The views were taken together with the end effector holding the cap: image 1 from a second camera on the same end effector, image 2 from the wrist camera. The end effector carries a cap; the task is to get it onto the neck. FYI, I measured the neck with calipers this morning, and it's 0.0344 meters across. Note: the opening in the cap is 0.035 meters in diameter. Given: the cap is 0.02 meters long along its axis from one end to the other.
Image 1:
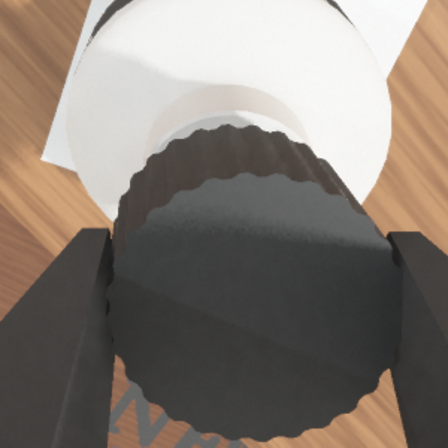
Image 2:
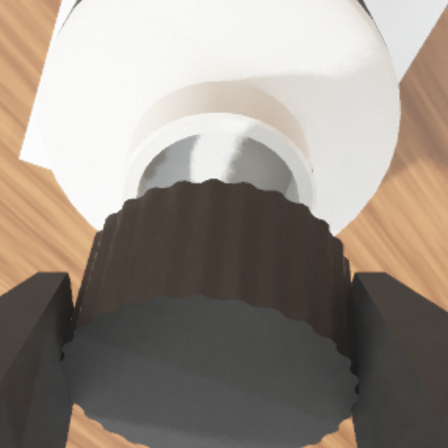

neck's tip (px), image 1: (230, 193)
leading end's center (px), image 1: (233, 240)
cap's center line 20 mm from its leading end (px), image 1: (253, 311)
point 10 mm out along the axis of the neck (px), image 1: (233, 224)
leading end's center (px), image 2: (218, 277)
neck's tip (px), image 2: (217, 204)
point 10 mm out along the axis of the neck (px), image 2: (217, 239)
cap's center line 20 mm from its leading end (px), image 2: (207, 389)
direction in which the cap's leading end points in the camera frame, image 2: [0.09, -0.71, 0.70]
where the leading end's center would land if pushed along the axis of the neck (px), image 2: (219, 214)
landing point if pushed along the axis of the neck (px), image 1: (228, 184)

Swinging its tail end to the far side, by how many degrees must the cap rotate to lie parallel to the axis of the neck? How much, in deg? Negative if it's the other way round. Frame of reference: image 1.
8

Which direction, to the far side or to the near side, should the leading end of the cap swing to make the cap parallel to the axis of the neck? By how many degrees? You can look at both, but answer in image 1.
near side, 8°

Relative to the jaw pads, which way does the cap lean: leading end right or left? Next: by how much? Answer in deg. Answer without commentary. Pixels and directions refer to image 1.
left, 5°

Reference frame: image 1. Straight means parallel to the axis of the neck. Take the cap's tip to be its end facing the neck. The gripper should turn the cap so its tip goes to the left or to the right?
So the tip goes to the right.

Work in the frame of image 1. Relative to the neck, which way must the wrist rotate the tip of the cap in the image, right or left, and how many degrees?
Right, 5 degrees

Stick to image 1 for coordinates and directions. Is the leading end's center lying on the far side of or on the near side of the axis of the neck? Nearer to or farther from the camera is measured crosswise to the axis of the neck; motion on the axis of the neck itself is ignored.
near side
